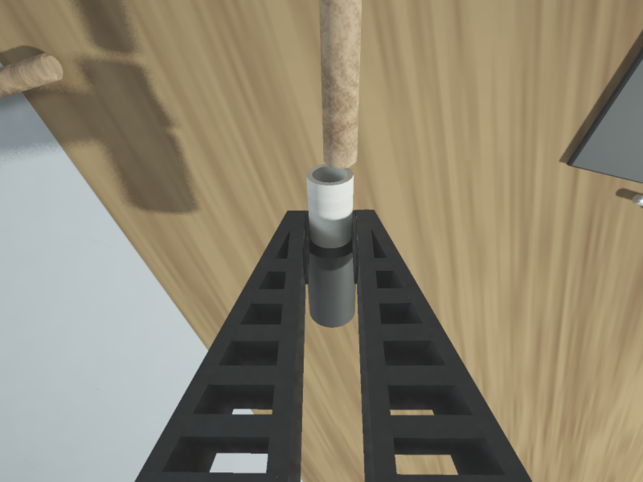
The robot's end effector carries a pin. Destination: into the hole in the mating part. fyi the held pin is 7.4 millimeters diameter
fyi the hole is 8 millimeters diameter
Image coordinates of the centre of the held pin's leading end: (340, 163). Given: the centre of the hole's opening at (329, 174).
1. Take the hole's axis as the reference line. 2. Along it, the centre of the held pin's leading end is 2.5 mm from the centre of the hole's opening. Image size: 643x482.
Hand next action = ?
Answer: Move the pin 2.3 mm left. Then slide it straight in.
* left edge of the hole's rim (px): (312, 174)
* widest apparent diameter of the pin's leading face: 25 px
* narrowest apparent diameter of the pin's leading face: 11 px
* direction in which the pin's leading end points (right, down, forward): [0.03, 0.79, 0.61]
